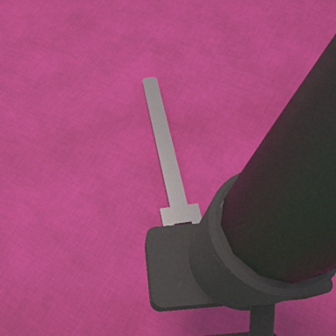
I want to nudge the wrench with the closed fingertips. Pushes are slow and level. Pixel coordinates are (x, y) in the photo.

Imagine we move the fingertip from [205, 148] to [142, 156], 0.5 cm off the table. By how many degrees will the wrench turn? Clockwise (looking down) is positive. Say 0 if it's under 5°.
-22
